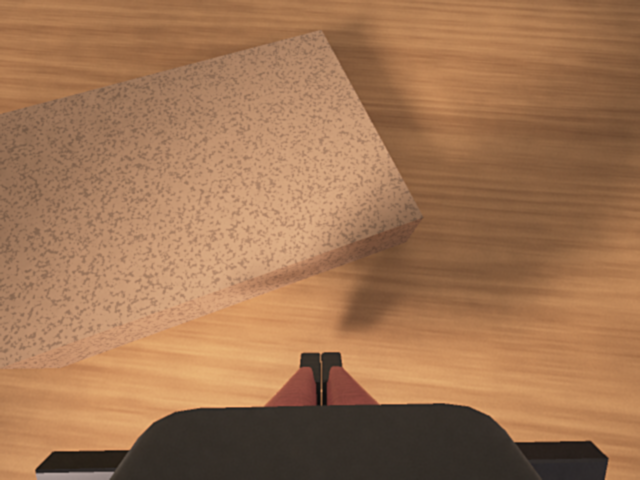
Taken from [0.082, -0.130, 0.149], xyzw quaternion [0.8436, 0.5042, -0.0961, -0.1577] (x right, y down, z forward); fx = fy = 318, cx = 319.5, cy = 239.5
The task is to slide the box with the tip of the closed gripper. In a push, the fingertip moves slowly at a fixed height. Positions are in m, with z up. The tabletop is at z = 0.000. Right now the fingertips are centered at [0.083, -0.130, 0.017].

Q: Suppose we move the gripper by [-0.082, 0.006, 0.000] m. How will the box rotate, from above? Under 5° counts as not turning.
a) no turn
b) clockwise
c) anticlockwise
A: c

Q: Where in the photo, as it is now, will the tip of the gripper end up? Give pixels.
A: [248, 194]

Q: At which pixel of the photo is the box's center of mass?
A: [205, 179]

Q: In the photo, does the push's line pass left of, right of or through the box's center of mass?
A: Right of it

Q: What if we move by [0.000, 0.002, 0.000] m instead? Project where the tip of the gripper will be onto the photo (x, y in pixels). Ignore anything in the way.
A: [325, 364]

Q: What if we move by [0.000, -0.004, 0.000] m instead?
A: [310, 372]
